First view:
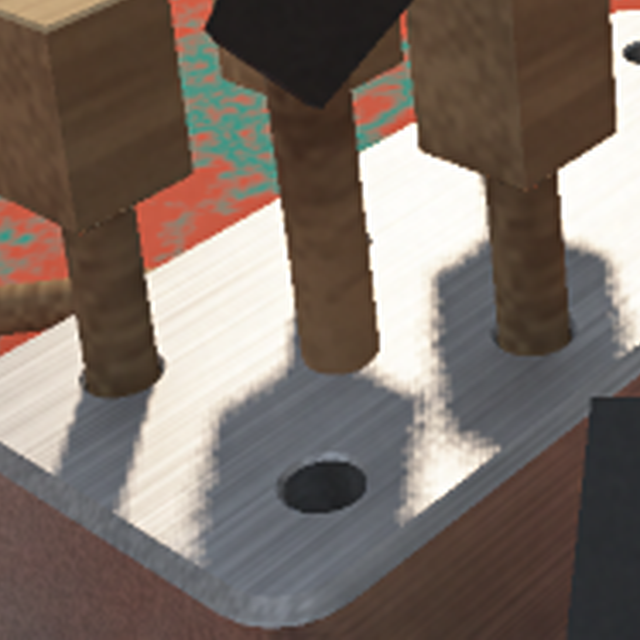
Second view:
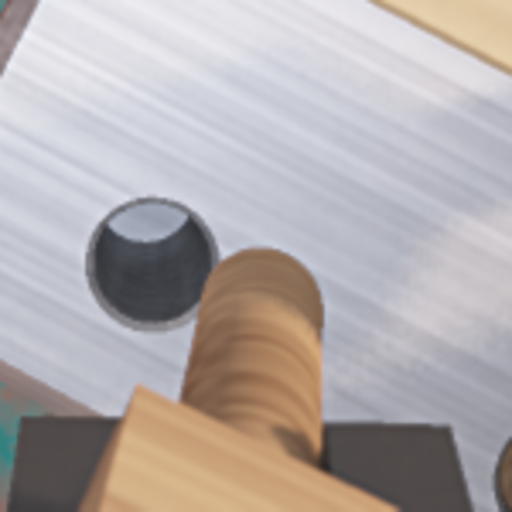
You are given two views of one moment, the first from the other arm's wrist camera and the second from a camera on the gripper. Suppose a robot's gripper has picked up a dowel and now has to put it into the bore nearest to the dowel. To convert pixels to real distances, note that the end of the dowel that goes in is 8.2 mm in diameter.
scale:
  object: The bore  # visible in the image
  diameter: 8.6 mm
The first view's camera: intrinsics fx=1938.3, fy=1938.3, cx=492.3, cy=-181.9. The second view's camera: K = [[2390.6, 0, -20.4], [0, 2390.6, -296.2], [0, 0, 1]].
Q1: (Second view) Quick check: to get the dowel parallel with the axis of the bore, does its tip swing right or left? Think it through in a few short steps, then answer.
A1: Tip at (262, 307)
30 mm back along its center line: (246, 441)
If it were straight, that would be at (299, 425)
The difference has a component of 52.8 px left
At about 18.37 px/mm, that's 52.8 / 18.37 = 2.9 mm
Its tail end leans asin(2.9 / 30) = 6° that way, so its tip points right
Answer: left

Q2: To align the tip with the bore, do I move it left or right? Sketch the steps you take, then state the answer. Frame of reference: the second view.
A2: Tip at (262, 307), bore at (152, 264)
Gap along the axis ≈ 11.1 mm
Pushed straight in, it lands at (251, 274)
Its miss has a component of 98.8 px right
Scale that way ≈ 13.96 px/mm
Offset = 98.8 / 13.96 = 7.1 mm
Answer: left

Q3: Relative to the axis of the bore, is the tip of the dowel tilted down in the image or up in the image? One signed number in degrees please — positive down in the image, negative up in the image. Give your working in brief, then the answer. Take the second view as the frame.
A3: Tip at (262, 307)
30 mm back along its center line: (246, 441)
If it were straight, that would be at (299, 425)
The difference has a component of 17.7 px down in the image
At about 18.48 px/mm, that's 17.7 / 18.48 = 1.0 mm
Its tail end leans asin(1.0 / 30) = 2° that way, so its tip points up in the image
Answer: -2

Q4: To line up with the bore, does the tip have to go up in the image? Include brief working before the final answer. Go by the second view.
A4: Tip at (262, 307), bore at (152, 264)
Gap along the axis ≈ 11.1 mm
Pushed straight in, it lands at (251, 274)
Its miss has a component of 9.0 px down in the image
Scale that way ≈ 14.03 px/mm
Offset = 9.0 / 14.03 = 0.6 mm
Answer: yes
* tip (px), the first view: (340, 348)
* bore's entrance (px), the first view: (324, 482)
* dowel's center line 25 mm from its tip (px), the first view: (315, 143)
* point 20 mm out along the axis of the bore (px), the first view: (302, 310)
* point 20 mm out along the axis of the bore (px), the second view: (159, 326)
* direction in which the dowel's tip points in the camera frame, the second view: [0.15, 0.01, 0.99]
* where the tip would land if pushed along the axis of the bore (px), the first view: (351, 439)

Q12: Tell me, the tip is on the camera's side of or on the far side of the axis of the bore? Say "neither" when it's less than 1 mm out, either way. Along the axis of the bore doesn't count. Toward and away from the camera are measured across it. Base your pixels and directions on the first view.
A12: far side

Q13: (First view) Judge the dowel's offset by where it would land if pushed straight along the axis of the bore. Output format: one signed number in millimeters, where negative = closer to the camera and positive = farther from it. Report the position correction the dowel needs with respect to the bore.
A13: -6.3
